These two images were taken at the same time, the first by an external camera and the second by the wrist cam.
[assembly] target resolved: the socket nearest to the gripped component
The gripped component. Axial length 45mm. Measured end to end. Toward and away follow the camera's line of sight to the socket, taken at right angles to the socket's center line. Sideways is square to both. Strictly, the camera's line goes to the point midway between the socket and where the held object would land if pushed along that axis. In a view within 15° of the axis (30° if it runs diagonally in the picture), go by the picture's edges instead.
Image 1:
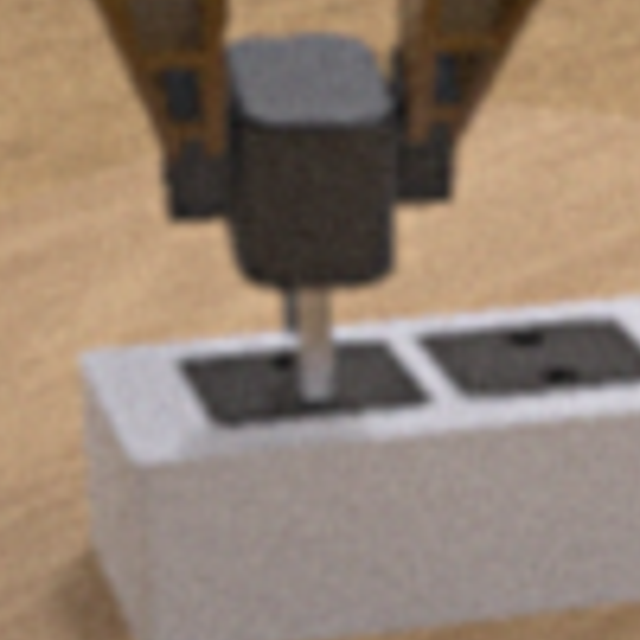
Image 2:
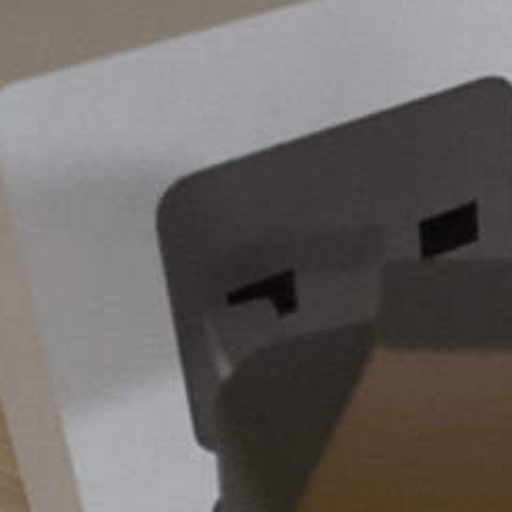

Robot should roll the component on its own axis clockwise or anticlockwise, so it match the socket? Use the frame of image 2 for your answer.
anticlockwise
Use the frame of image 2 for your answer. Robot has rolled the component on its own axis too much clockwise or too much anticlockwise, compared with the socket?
clockwise
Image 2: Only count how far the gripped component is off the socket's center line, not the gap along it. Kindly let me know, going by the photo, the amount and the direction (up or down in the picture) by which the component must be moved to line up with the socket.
Up, 3.3 mm
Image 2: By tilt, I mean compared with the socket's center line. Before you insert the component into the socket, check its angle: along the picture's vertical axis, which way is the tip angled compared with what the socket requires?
Up
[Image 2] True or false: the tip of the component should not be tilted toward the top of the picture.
True
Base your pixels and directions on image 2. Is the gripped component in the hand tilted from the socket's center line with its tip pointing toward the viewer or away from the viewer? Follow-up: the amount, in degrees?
Away, 5°
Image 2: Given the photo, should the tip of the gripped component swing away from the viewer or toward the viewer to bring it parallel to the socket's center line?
Toward
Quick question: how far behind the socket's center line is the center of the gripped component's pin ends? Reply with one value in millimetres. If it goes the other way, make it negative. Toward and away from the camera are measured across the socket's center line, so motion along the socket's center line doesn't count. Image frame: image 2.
-2.6
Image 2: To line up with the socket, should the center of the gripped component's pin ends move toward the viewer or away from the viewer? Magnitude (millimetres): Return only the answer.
Away, 2.6 mm
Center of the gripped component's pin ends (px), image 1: [304, 360]
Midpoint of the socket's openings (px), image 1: [302, 381]
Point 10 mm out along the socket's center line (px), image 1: [299, 316]
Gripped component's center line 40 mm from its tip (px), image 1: [307, 109]
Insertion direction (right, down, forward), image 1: [0.00, 0.97, 0.24]
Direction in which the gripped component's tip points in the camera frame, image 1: [-0.09, 0.92, 0.39]
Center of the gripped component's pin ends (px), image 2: [344, 296]
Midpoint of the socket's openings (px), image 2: [359, 265]
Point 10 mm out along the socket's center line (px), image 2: [410, 309]
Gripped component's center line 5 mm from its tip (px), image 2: [362, 323]
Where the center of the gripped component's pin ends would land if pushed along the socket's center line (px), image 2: [323, 276]
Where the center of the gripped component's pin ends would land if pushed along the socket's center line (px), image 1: [305, 388]
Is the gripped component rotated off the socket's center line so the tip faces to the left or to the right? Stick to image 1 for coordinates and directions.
Left
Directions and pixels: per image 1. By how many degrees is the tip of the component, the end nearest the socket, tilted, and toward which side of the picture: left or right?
3° to the left
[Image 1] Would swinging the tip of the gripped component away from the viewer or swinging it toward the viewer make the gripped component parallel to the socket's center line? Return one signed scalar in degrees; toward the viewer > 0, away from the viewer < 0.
10
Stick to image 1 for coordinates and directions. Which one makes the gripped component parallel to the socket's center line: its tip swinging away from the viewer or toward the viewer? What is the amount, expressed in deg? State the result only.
Toward, 10°
